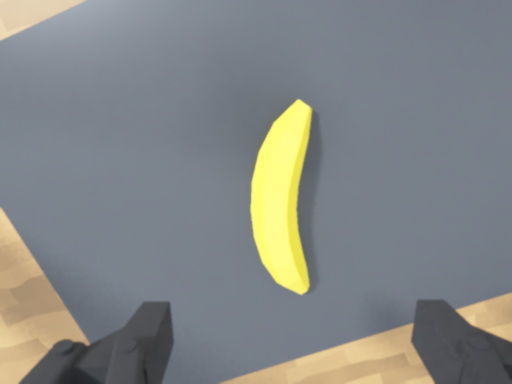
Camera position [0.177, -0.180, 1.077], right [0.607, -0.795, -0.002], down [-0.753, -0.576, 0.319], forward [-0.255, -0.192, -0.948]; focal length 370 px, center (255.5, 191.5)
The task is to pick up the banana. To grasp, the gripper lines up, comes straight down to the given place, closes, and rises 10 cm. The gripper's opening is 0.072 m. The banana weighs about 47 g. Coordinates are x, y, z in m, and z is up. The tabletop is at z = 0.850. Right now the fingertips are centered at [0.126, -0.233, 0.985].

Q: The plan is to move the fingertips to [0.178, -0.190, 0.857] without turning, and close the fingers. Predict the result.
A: The fingers miss it, and close on air.
